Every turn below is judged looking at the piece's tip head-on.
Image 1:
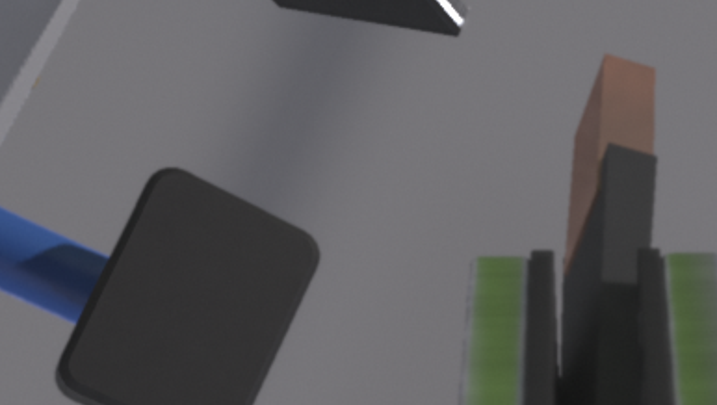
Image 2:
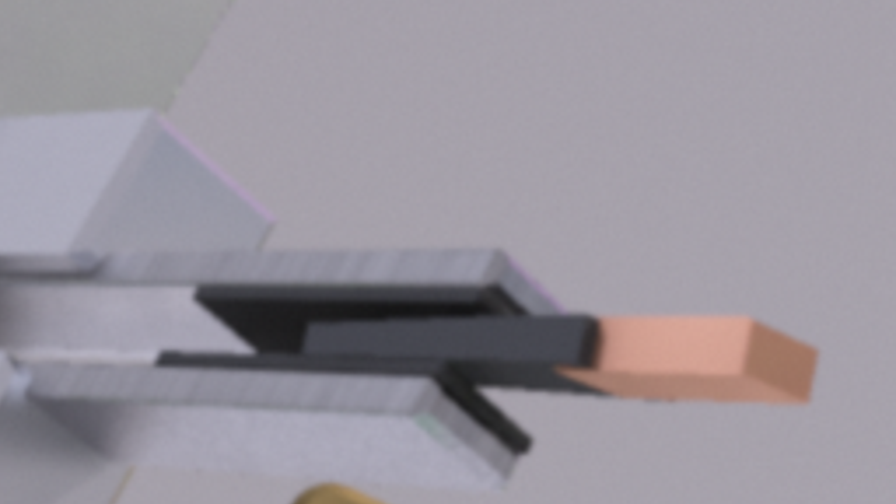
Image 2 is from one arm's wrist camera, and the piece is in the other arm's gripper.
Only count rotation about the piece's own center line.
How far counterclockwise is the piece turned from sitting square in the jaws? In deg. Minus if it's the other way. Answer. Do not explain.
+18
